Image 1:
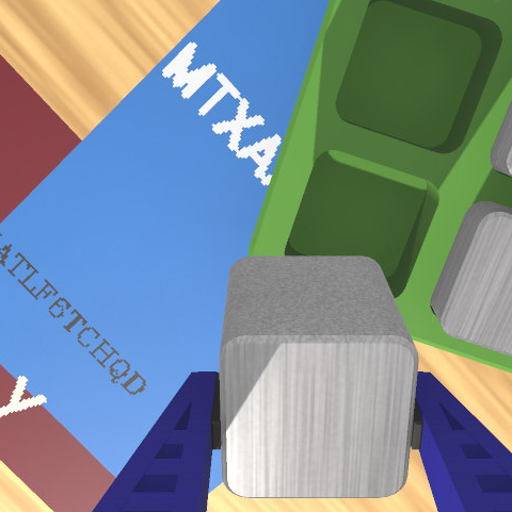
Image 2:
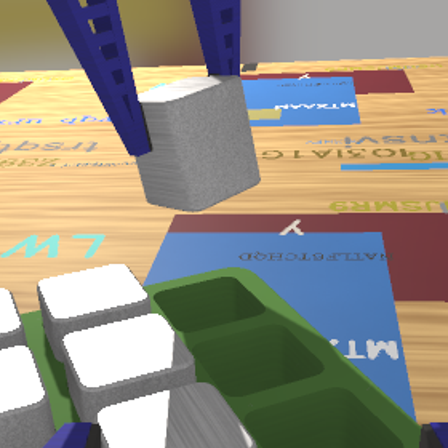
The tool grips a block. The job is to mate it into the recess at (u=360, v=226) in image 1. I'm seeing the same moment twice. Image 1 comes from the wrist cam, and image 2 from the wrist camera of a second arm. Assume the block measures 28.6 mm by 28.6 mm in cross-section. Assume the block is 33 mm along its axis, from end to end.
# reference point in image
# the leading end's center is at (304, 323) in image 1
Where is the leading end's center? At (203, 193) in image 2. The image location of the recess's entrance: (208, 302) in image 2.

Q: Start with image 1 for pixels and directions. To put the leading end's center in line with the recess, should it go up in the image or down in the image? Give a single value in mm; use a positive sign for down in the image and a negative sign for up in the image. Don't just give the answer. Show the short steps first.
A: Leading end at (304, 323), recess at (360, 226)
Gap along the axis ≈ 29.6 mm
Pushed straight in, it lands at (307, 283)
Its miss has a component of 57.8 px down in the image
Scale that way ≈ 4.21 px/mm
Offset = 57.8 / 4.21 = 13.7 mm
=> -13.7
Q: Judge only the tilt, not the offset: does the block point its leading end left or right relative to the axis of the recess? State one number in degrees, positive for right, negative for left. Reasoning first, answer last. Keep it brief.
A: Leading end at (304, 323)
30 mm back along its center line: (315, 412)
If it were straight, that would be at (298, 387)
The difference has a component of 17.7 px right
At about 6.66 px/mm, that's 17.7 / 6.66 = 2.7 mm
Its tail end leans asin(2.7 / 30) = 5° that way, so its leading end points left
=> -5
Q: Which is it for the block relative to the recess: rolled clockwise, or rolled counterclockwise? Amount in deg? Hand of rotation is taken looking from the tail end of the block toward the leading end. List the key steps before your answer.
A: Across its leading end, its midline runs from (234, 323) to (374, 323)
Matched to the recess, that would run from (237, 304) to (369, 342)
So it's rolled about 18° counterclockwise
=> counterclockwise, 18°
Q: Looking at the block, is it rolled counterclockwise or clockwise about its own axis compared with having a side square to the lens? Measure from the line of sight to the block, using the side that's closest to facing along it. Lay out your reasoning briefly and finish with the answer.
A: Across its leading end, its midline runs from (234, 323) to (374, 323)
Square to the camera, that would run from (235, 332) to (373, 315)
So it's rolled about 8° clockwise
=> clockwise
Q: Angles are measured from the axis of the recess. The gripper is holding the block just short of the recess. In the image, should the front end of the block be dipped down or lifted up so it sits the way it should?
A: down
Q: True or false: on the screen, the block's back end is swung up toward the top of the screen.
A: False
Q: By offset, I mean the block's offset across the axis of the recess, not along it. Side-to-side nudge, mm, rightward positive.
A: 11.8 mm
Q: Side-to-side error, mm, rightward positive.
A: -11.8 mm
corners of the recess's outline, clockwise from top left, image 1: (320, 144), (445, 186), (398, 305), (279, 265)
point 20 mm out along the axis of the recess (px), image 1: (365, 244)
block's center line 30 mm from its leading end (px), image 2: (181, 98)
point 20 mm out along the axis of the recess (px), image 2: (204, 244)
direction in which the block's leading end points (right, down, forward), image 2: [0.21, 0.88, 0.42]
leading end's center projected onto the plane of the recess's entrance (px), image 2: (209, 276)
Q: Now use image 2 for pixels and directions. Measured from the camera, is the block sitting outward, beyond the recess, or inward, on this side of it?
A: Outward
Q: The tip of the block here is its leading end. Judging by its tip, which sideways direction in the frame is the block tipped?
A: Right
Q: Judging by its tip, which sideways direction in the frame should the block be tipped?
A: Left
